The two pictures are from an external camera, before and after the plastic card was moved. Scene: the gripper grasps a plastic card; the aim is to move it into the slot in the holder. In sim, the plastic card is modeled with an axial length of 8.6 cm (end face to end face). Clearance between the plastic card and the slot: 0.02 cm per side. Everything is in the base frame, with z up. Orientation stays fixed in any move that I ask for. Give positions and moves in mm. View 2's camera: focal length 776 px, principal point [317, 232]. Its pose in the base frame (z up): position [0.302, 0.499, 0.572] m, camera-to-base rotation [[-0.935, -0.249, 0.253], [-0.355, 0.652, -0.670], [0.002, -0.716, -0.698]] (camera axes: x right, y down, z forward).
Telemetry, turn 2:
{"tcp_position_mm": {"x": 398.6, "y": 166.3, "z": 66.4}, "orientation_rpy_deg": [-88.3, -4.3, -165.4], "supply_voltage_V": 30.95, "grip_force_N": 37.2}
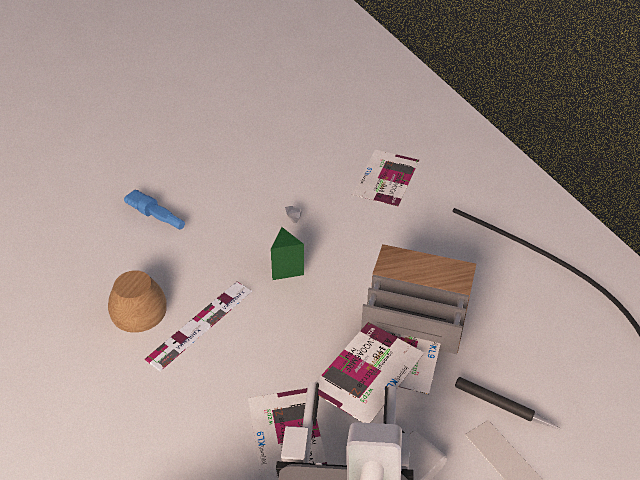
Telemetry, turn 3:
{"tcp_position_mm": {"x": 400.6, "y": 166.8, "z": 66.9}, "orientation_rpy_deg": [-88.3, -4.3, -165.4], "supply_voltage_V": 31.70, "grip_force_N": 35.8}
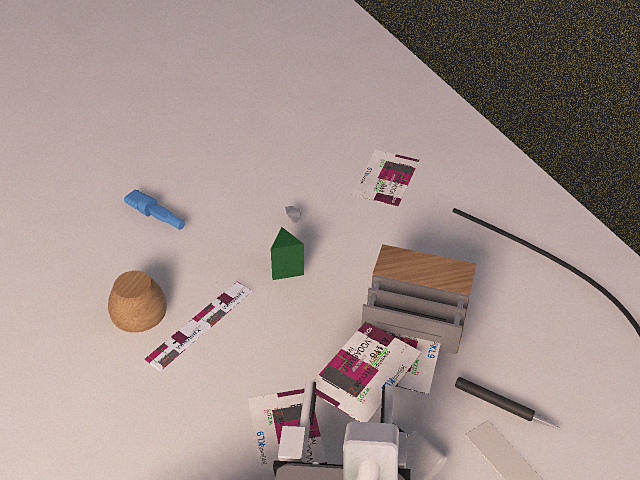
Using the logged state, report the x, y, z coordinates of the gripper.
{"x": 400.6, "y": 166.8, "z": 66.9}

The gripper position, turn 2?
{"x": 398.6, "y": 166.3, "z": 66.4}
